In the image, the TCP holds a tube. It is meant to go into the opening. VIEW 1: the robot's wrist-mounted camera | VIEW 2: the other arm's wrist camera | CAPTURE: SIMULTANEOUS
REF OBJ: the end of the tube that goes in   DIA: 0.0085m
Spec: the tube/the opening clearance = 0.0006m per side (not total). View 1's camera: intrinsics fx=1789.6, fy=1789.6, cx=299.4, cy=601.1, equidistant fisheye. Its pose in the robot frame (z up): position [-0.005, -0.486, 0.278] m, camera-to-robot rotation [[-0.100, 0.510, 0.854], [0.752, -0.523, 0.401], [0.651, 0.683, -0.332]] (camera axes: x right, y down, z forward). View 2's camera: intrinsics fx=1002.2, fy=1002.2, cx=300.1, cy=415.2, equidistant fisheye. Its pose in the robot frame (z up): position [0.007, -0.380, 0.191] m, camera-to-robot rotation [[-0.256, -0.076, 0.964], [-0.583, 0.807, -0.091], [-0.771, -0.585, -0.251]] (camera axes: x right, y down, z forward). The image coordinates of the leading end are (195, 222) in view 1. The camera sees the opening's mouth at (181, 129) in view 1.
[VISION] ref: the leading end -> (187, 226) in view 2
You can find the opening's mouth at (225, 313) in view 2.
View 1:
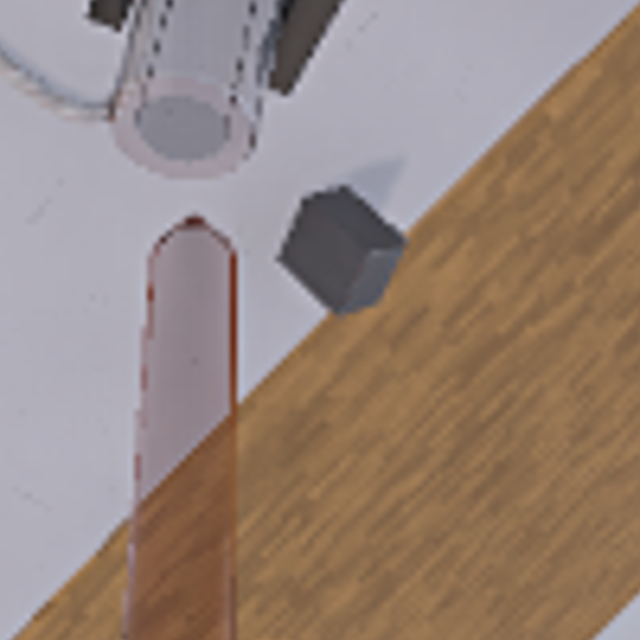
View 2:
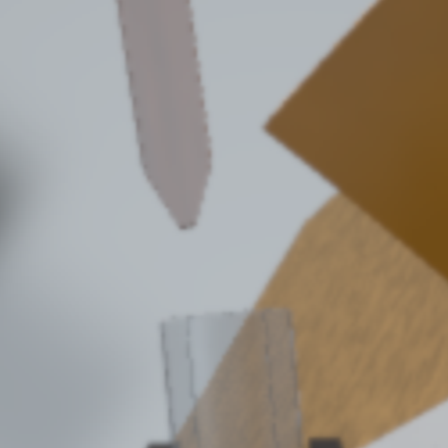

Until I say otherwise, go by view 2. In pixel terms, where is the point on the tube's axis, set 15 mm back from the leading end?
(168, 106)
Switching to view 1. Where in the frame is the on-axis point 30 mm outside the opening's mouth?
(130, 345)
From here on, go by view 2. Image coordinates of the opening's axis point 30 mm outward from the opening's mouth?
(204, 72)
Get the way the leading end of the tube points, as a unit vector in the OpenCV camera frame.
[0.12, 0.91, 0.39]
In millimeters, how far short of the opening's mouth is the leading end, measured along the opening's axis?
11.1 mm
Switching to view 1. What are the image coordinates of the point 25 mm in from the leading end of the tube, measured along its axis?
(189, 364)
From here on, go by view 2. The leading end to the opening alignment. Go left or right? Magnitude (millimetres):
3.7 mm right
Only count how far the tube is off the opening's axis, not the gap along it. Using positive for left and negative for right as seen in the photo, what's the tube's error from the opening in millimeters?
+3.7 mm
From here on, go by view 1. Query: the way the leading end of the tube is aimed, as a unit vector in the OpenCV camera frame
[-0.03, -0.68, 0.73]
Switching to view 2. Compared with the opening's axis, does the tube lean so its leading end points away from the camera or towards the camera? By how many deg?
17° away
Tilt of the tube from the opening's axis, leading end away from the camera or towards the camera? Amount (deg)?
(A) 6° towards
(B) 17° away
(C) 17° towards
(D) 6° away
B
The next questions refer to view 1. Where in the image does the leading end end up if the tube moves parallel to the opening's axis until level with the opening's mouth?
(211, 148)
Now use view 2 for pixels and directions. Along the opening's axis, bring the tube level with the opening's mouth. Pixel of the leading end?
(195, 315)
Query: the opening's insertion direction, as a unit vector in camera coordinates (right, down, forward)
[0.09, 0.99, 0.10]
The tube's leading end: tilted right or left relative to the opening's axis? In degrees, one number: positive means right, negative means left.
4
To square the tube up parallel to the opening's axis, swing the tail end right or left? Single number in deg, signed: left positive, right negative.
-4
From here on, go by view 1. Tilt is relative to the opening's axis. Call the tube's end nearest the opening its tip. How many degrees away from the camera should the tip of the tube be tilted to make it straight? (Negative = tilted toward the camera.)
-17°
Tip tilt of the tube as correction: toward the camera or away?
As correction, the tip should be tilted 17° toward the camera.
